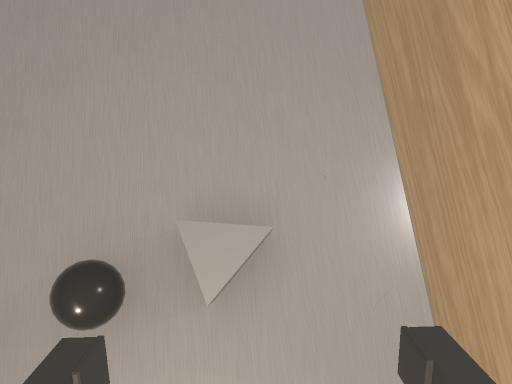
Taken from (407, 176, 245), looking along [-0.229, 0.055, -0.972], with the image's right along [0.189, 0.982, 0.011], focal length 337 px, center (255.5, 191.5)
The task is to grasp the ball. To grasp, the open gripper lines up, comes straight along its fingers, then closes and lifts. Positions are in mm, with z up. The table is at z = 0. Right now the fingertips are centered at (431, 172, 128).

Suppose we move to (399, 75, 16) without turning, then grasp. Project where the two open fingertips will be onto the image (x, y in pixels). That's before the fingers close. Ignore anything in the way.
(24, 293) and (169, 289)

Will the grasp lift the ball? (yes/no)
yes

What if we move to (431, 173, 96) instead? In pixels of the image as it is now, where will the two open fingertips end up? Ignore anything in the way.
(143, 338) and (369, 331)

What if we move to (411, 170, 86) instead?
(138, 289) and (343, 283)

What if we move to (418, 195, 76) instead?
(199, 291) and (391, 286)

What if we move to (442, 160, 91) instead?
(118, 369) and (340, 362)
